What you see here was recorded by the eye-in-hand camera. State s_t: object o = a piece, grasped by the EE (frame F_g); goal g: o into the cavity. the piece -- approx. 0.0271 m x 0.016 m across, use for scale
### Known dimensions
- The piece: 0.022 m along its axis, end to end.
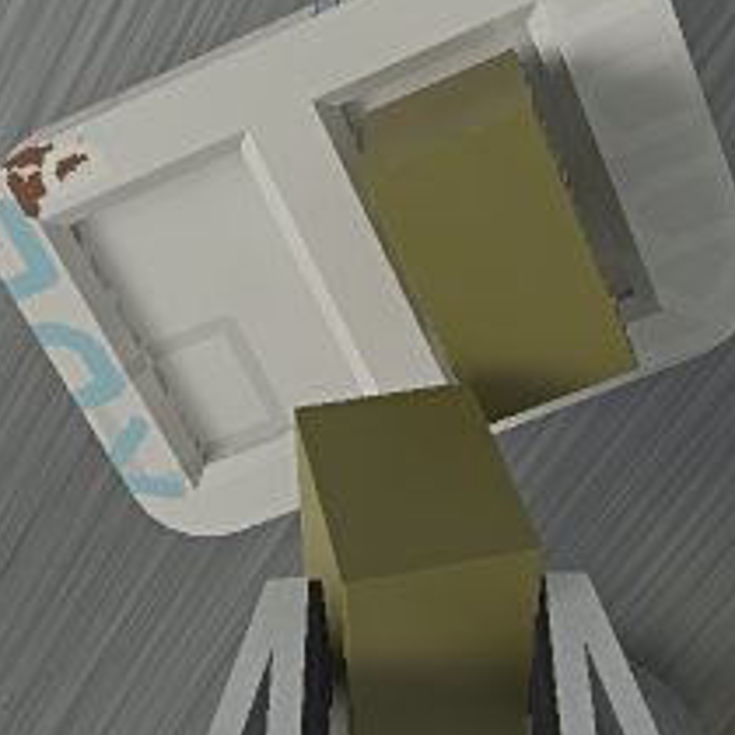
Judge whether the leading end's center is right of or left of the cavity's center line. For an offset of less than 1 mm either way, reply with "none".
right
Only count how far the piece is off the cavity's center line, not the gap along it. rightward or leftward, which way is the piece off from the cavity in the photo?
rightward
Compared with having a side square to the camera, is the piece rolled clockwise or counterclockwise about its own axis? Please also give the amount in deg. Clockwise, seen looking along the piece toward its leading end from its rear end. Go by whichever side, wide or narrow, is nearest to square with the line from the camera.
clockwise, 13°
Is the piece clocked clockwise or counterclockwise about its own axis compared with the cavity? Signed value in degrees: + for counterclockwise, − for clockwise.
-22
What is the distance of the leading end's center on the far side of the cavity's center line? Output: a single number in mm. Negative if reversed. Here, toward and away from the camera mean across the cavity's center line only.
6.8
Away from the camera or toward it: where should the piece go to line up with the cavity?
Toward it
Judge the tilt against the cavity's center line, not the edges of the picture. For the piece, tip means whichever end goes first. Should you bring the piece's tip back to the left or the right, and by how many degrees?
The right, 15°
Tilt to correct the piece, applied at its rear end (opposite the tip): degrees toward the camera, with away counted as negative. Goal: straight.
10°
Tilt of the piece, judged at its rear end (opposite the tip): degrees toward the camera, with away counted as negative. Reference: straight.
-10°
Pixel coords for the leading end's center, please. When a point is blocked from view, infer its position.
(383, 502)
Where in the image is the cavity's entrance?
(220, 322)
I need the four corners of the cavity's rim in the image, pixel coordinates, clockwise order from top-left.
(64, 231), (238, 154), (367, 407), (203, 472)
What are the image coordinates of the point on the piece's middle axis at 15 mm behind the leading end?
(421, 618)
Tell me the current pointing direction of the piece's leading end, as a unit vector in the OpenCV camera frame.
[-0.22, -0.60, 0.77]
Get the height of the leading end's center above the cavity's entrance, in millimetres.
20.4 mm
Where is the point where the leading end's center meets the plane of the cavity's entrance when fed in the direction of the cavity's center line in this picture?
(385, 405)
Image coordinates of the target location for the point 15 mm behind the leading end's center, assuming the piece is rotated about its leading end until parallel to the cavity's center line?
(380, 593)
